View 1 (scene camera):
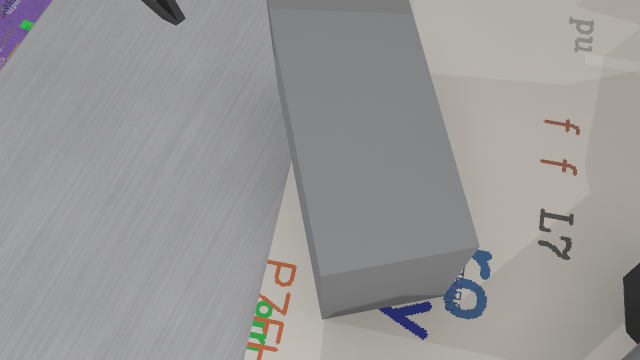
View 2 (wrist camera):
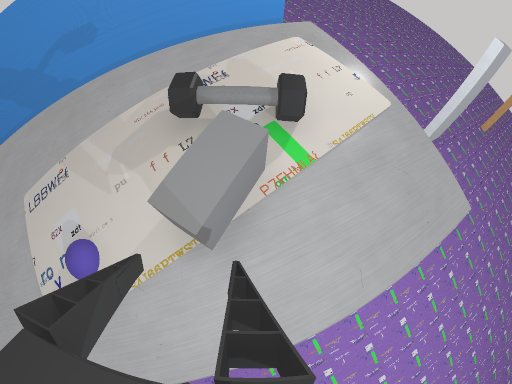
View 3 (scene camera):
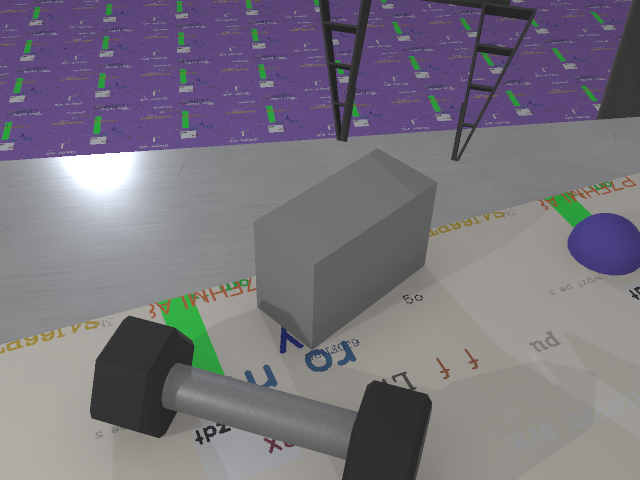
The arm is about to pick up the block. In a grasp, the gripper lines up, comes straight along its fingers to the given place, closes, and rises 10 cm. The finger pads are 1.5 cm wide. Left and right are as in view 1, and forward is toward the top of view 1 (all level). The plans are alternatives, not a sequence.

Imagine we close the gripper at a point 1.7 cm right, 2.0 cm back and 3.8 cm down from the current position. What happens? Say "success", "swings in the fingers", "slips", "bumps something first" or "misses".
slips

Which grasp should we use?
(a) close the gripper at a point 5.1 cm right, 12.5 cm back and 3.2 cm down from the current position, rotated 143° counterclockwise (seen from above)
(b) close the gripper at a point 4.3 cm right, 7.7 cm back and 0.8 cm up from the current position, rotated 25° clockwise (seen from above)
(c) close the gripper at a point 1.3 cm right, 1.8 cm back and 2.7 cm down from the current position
(b)

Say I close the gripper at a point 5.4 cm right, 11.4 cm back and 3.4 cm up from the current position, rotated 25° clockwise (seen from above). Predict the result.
The fingers miss it, and close on air.

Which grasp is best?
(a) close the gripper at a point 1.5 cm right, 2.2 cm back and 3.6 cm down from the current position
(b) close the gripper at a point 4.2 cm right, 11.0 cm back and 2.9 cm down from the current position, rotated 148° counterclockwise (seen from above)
(b)

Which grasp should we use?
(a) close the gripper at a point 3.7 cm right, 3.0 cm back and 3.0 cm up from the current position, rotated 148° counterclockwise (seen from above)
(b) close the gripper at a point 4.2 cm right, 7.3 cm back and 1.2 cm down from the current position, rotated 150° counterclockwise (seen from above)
(b)

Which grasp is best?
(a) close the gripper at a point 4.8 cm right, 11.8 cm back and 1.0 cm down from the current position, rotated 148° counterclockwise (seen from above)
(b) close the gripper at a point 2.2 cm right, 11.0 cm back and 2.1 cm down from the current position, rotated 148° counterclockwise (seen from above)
(a)

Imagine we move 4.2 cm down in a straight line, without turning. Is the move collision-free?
Yes

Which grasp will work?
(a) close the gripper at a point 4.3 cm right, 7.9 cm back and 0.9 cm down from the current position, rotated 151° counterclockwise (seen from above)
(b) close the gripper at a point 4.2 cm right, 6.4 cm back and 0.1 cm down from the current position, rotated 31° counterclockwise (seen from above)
(a)

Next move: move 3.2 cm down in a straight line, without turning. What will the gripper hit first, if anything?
Nothing

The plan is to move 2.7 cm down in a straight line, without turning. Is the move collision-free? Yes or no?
Yes

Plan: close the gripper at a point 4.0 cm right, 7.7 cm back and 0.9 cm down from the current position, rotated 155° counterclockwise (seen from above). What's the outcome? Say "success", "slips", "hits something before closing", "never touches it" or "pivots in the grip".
success
